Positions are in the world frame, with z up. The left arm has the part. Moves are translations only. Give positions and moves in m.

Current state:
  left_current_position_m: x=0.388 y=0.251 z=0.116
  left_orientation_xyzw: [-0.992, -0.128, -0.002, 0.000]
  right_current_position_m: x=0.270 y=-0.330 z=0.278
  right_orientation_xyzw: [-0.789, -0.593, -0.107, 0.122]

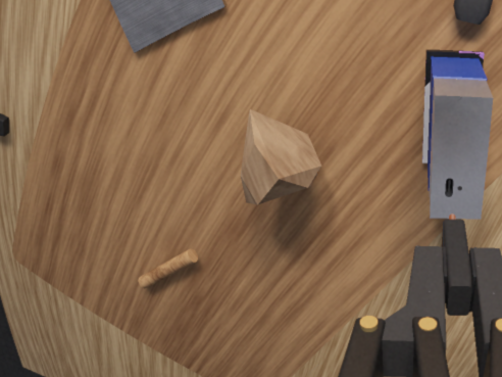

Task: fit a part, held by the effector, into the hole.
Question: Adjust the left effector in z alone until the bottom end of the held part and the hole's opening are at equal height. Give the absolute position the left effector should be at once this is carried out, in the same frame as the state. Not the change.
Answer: x=0.388 y=0.251 z=0.089
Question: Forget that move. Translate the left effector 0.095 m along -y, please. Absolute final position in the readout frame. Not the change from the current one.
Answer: x=0.388 y=0.156 z=0.116
